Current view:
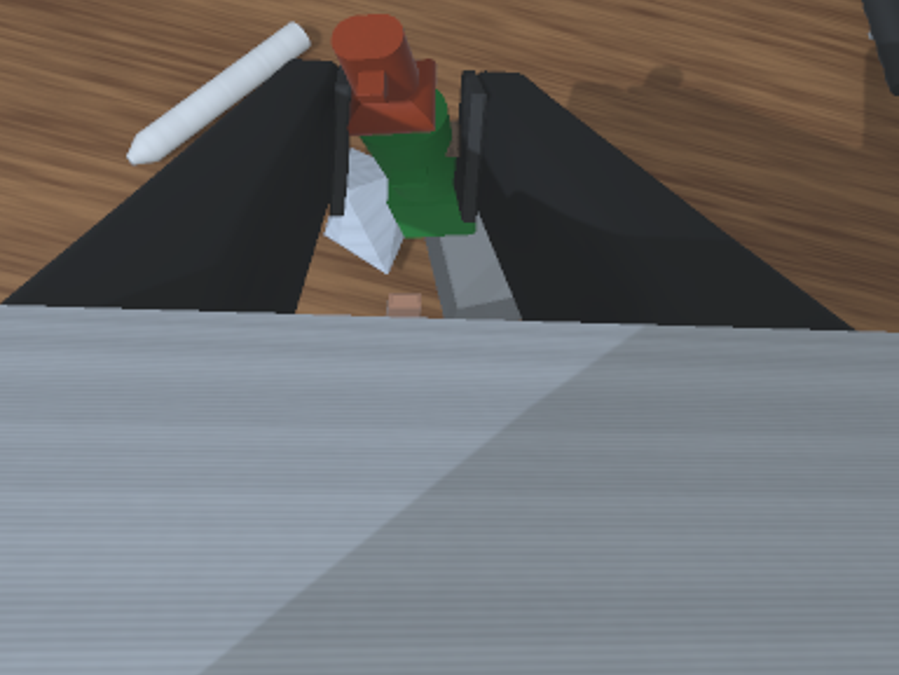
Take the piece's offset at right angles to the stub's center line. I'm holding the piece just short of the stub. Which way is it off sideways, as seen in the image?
Right.

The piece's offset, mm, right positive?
3.0 mm

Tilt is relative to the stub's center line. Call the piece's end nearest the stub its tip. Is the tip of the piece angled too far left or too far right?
Too far right

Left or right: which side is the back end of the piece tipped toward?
Left

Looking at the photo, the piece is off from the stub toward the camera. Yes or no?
No

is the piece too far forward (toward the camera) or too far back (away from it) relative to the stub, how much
too far back, 8.8 mm

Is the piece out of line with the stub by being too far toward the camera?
No

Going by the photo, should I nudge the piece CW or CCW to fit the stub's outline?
Nudge it 3° CCW.

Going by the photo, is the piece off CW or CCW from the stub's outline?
It's off 3° CW.

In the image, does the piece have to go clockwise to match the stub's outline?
No.

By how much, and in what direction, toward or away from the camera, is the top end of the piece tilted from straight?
3° toward the camera
